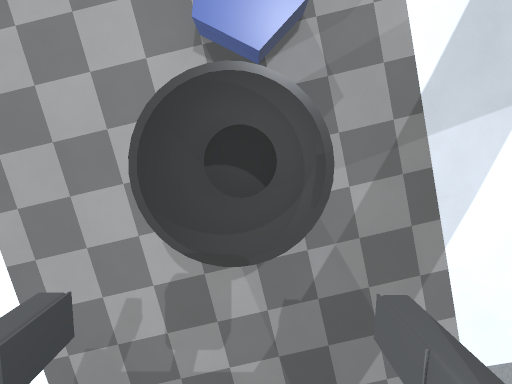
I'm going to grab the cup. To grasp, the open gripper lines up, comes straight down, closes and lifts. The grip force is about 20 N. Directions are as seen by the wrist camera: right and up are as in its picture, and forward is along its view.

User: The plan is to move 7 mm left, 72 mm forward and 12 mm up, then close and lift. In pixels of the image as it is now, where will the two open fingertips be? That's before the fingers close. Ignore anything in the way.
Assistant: [137, 240] and [311, 242]

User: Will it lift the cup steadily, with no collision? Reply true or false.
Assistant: false

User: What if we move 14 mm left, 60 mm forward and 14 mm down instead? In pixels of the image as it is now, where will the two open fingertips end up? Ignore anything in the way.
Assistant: [116, 295] and [304, 296]
